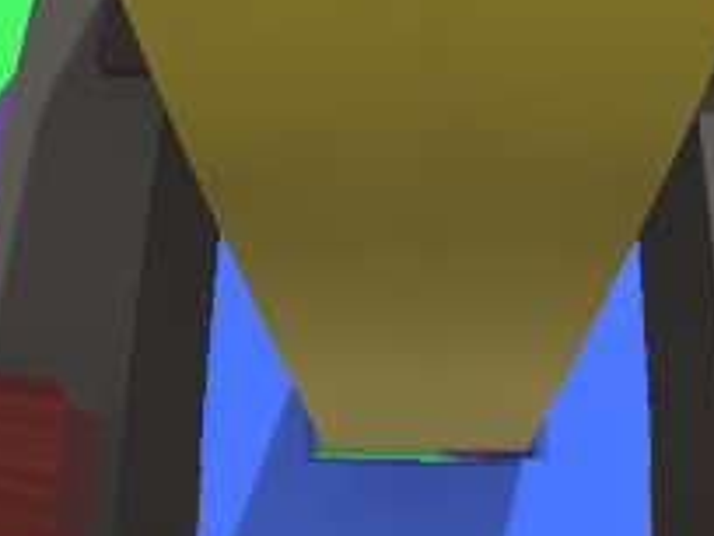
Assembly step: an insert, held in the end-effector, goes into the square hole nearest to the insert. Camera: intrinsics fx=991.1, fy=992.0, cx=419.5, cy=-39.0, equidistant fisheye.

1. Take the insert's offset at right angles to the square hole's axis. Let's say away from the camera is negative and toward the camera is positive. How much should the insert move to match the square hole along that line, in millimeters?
-1.0 mm
